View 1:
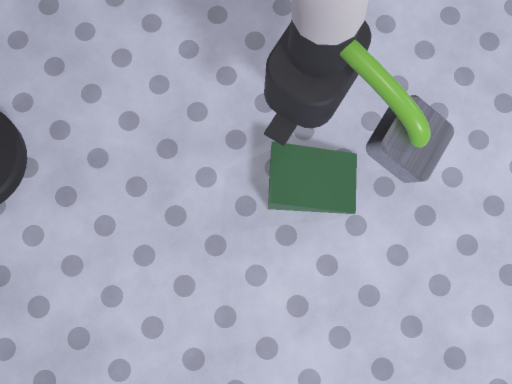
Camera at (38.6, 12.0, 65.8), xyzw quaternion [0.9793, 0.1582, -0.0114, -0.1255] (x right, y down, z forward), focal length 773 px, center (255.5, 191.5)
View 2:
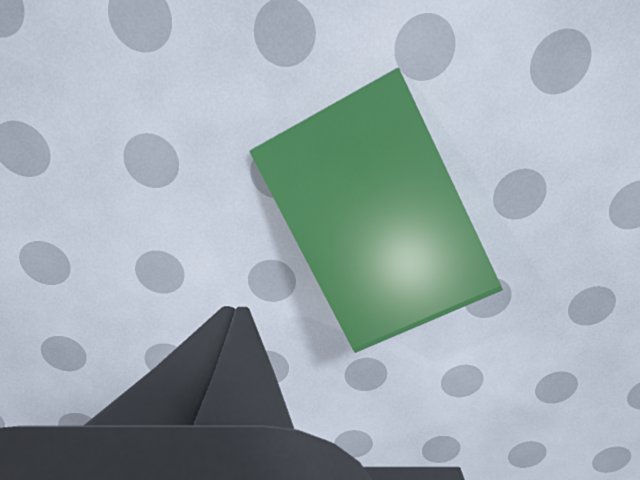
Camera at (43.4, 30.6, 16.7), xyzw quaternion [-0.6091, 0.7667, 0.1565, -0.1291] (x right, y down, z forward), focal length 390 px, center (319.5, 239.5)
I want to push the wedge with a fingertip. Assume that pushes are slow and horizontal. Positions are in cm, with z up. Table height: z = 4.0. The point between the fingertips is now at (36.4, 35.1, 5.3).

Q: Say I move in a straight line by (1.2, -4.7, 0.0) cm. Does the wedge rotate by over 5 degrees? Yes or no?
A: No
